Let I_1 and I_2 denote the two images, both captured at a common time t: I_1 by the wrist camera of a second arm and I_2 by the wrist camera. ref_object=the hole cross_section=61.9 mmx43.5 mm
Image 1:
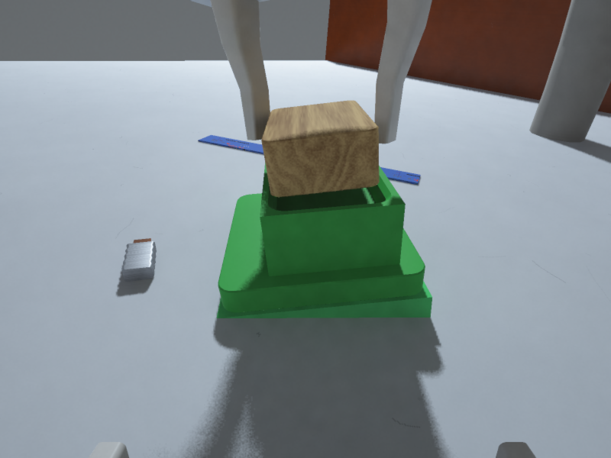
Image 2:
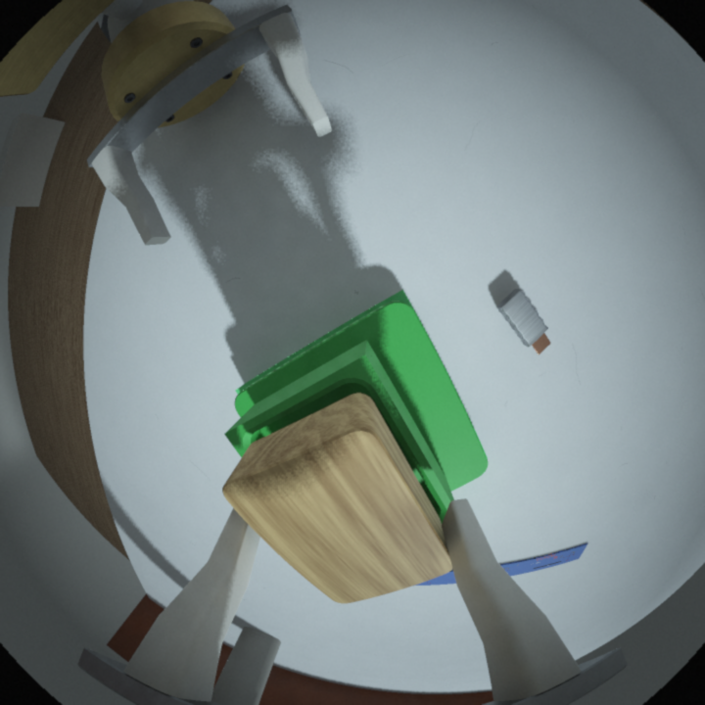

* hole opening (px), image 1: [322, 173]
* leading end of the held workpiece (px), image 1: [320, 165]
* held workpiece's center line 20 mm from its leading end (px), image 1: [316, 119]
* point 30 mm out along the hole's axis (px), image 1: [319, 103]
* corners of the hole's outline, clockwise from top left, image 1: [274, 154], [357, 147], [389, 199], [272, 209]
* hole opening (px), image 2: [349, 488]
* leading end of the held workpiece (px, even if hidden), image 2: [350, 494]
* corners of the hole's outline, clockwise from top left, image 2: [241, 440], [359, 377], [446, 519], [342, 557]
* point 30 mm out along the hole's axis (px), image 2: [340, 560]
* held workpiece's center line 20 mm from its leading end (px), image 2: [349, 541]
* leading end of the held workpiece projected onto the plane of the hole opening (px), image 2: [351, 488]
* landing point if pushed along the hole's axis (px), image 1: [321, 173]

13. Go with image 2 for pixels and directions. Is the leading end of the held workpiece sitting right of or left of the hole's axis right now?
right

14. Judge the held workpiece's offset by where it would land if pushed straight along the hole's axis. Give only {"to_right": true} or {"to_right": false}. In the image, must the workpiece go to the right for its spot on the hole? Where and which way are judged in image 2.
{"to_right": false}

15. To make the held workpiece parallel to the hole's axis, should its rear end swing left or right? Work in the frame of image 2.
left

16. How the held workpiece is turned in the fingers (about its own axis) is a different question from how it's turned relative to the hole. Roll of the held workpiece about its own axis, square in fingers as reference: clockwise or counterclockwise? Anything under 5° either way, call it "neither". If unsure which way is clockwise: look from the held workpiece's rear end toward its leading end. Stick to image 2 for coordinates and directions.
counterclockwise

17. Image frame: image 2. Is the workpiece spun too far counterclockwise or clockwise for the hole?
Clockwise

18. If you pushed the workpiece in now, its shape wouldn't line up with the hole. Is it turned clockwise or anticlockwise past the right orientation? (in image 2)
It's turned clockwise past it.

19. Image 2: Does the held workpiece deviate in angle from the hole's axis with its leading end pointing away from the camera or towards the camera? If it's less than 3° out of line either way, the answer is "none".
none

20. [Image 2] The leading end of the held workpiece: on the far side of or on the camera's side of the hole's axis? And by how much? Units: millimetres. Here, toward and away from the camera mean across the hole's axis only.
camera's side, 0.3 mm
